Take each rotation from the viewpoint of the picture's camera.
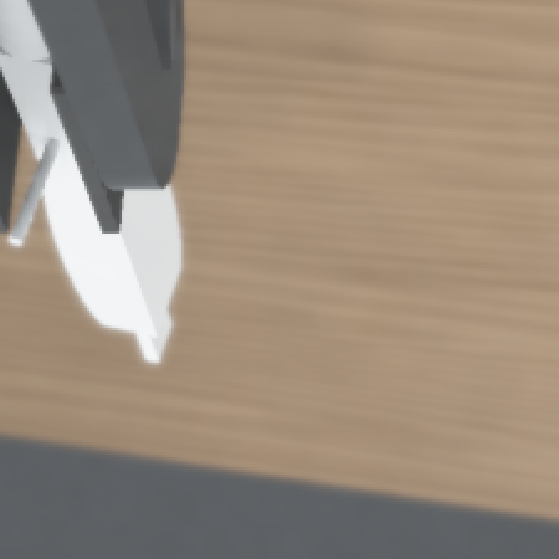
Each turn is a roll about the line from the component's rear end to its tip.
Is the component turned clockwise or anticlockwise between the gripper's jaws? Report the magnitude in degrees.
clockwise, 14°
